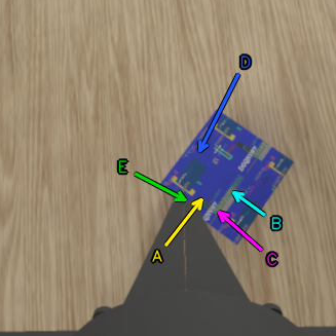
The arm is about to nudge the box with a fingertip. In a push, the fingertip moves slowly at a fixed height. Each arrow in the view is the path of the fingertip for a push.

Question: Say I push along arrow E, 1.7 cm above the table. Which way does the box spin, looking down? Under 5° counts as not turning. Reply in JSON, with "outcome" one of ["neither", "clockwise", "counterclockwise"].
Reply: {"outcome": "counterclockwise"}
